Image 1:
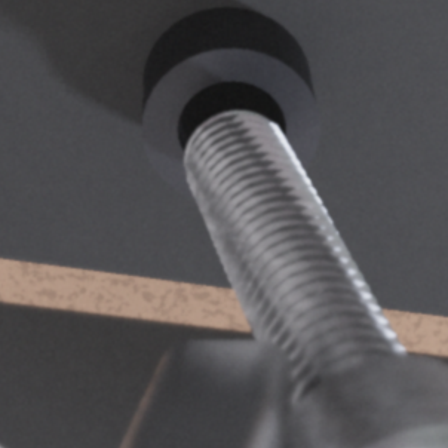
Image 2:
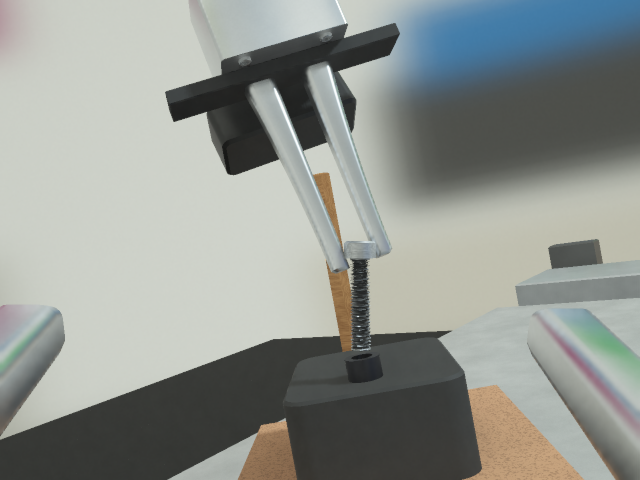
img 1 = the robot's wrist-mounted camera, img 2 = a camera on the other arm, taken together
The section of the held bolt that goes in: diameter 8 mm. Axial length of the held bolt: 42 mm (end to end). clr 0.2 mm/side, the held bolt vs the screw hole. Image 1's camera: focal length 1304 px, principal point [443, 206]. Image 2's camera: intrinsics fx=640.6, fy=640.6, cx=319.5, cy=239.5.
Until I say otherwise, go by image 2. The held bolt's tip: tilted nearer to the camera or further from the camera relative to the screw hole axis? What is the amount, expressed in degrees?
2 deg nearer
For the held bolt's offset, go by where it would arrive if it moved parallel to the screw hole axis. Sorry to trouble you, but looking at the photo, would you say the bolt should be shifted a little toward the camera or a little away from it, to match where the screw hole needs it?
away
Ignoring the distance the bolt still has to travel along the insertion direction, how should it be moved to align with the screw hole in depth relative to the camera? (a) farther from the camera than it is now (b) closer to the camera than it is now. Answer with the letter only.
a
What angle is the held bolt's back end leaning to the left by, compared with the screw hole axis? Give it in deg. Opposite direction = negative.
-10
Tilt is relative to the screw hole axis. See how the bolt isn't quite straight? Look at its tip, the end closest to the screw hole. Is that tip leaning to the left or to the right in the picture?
Left
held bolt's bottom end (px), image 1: [233, 154]
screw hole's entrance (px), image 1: [232, 130]
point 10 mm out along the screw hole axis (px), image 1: [238, 193]
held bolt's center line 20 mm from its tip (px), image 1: [303, 295]
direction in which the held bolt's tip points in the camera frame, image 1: [-0.35, -0.48, 0.80]
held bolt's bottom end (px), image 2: [360, 349]
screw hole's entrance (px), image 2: [361, 356]
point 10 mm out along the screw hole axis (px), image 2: [357, 331]
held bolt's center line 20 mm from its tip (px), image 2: [360, 298]
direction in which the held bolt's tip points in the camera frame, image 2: [0.01, 1.00, -0.01]
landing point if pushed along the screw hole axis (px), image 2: [362, 356]
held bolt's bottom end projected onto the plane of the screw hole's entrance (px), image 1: [232, 138]
